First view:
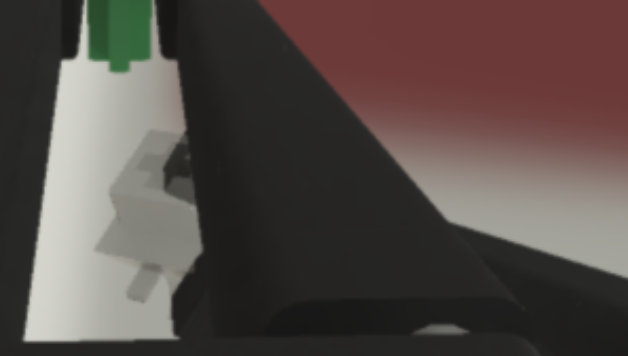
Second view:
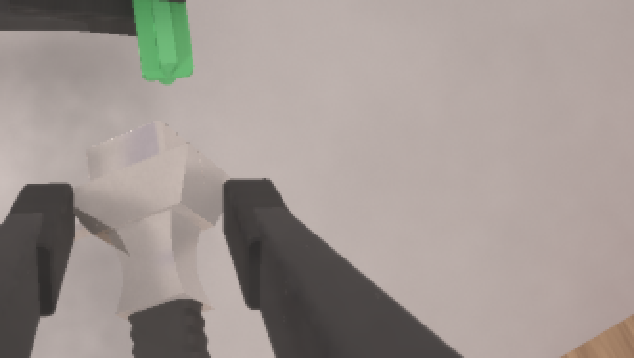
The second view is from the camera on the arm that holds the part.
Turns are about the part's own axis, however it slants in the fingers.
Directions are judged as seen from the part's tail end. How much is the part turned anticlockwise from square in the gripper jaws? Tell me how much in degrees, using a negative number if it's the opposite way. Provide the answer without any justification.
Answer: +30
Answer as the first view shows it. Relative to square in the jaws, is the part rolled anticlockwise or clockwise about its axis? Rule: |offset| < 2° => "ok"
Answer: clockwise
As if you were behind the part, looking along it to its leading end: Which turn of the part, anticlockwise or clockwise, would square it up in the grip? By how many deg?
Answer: 30° clockwise
